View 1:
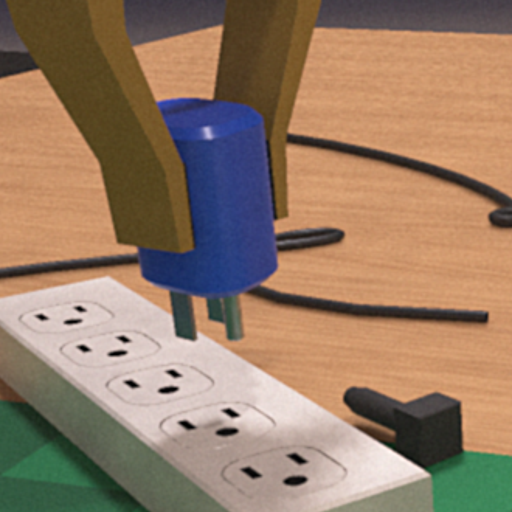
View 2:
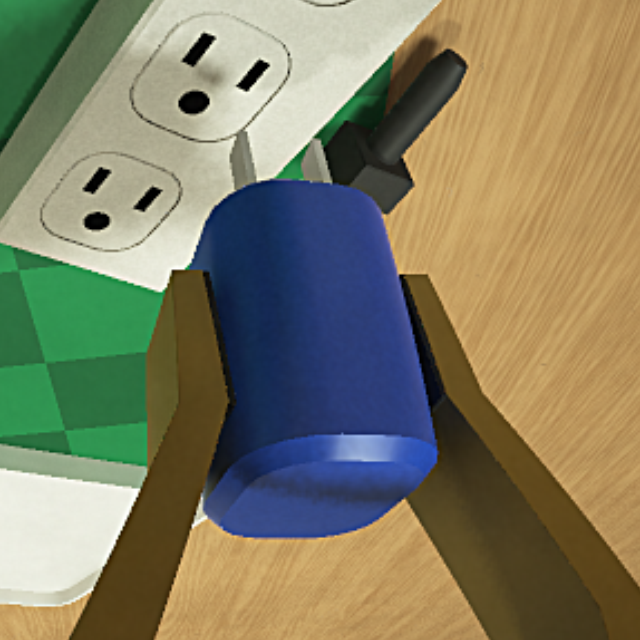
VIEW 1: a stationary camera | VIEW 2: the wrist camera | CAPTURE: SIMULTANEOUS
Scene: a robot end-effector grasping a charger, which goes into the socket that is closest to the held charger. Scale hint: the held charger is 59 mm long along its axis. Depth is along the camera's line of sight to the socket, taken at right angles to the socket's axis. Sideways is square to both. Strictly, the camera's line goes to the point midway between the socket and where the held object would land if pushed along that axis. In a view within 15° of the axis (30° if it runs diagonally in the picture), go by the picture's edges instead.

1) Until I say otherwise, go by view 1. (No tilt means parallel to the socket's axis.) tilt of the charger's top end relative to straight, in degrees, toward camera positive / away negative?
+4°
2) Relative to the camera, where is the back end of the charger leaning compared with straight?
Toward the camera
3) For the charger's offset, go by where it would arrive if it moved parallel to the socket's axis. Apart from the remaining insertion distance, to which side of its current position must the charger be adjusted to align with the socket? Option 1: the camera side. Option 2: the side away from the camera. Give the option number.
1
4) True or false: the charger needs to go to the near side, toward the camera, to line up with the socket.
True
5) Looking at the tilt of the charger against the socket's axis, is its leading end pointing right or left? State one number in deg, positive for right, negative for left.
0
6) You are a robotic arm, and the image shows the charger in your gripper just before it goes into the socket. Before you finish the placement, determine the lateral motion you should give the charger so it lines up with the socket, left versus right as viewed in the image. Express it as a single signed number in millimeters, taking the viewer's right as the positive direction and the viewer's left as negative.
-3.0 mm
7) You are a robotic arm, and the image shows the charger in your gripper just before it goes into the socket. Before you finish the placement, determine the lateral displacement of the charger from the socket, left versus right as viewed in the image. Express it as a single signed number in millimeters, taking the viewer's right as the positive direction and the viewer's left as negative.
+3.0 mm
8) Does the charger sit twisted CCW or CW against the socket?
It sits twisted 23° CCW.
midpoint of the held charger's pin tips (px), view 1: [218, 334]
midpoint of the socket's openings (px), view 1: [217, 424]
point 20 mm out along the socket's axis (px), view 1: [208, 354]
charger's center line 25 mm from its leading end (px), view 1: [206, 244]
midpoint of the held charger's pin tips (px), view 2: [266, 167]
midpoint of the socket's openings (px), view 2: [211, 81]
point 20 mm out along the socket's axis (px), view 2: [232, 154]
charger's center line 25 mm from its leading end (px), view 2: [289, 289]
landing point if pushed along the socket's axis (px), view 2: [237, 80]
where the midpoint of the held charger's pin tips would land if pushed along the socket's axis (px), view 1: [228, 417]
